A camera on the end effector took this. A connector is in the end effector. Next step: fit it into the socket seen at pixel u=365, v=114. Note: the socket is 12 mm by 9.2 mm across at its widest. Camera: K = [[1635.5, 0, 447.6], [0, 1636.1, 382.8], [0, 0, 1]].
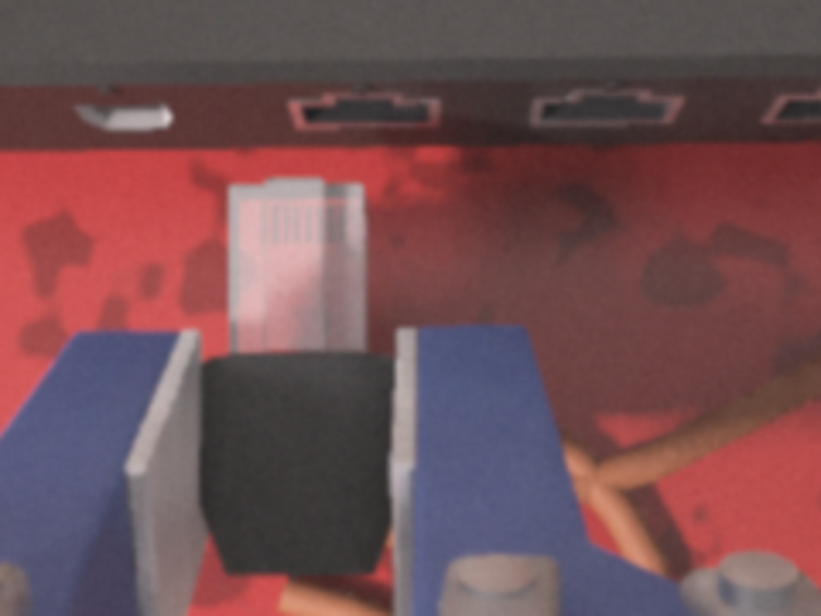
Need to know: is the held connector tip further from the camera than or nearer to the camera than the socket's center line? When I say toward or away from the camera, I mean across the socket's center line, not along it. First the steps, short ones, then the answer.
Tip at (299, 191), socket at (365, 114)
Gap along the axis ≈ 9.3 mm
Pushed straight in, it lands at (299, 89)
Its miss has a component of 24.0 px nearer to the camera
Scale that way ≈ 3.1 px/mm
Offset = 24.0 / 3.1 = 7.7 mm
So: Nearer

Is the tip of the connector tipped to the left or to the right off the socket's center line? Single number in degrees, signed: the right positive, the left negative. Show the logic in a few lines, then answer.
Tip at (299, 191)
30 mm back along its center line: (300, 531)
If it were straight, that would be at (300, 531)
The difference has a component of 0.2 px to the right
At about 11.59 px/mm, that's 0.2 / 11.59 = 0.0 mm
Its back end leans asin(0.0 / 30) = 0° that way
So: 0
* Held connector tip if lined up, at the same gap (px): (366, 210)
